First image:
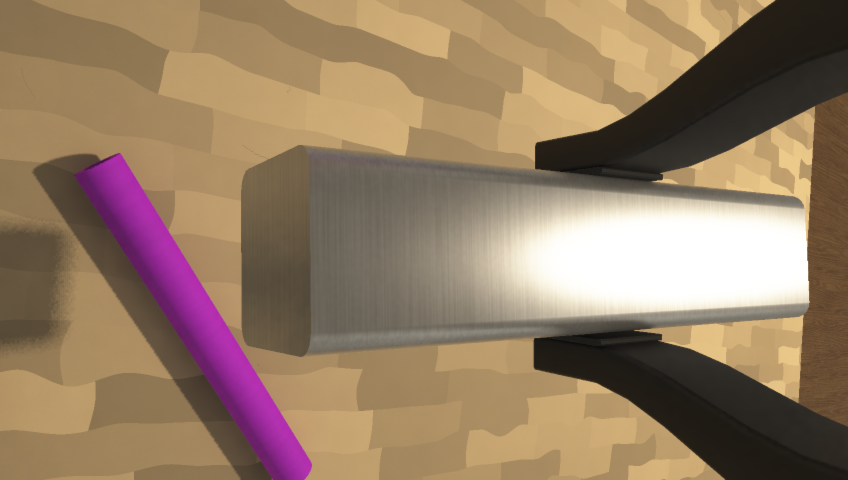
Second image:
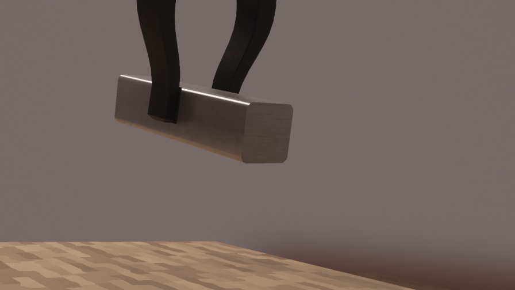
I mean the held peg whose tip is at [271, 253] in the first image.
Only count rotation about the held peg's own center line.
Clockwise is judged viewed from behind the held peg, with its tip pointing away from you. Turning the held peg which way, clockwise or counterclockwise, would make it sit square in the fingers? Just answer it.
Counterclockwise
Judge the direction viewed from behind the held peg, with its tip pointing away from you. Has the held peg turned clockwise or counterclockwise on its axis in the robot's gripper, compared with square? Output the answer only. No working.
Clockwise
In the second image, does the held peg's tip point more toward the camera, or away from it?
Toward
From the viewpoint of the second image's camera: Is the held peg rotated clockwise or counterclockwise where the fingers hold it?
Counterclockwise
